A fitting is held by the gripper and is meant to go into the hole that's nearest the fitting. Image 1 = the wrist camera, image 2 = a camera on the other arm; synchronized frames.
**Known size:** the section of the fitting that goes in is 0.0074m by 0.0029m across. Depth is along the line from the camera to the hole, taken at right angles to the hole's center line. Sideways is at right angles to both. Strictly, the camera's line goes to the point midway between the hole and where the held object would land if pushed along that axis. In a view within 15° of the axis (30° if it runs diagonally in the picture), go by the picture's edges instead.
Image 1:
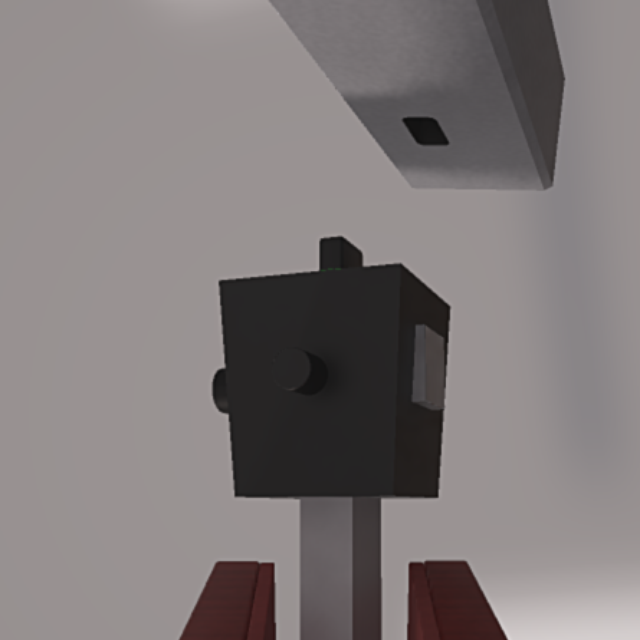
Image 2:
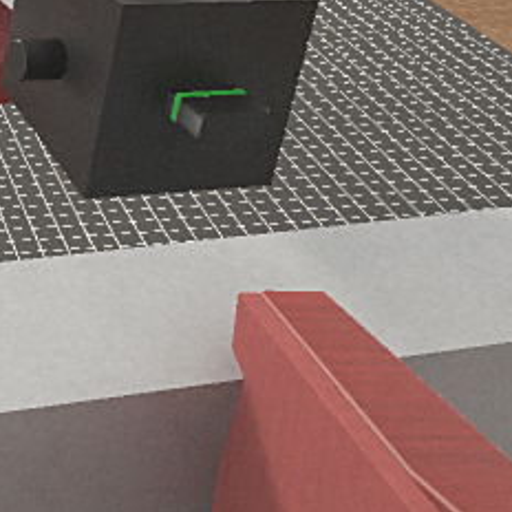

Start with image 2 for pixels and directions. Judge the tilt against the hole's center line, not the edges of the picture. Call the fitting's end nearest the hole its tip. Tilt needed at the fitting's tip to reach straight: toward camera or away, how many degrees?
Away, 5.3°
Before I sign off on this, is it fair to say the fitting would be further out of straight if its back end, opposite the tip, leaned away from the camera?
Yes
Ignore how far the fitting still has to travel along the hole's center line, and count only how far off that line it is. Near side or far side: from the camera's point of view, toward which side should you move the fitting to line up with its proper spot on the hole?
Far side
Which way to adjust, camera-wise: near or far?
Far.
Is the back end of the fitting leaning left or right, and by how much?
Left, 5.4°
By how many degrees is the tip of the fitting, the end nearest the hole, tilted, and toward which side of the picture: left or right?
5.4° to the right
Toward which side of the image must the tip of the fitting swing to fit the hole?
Left
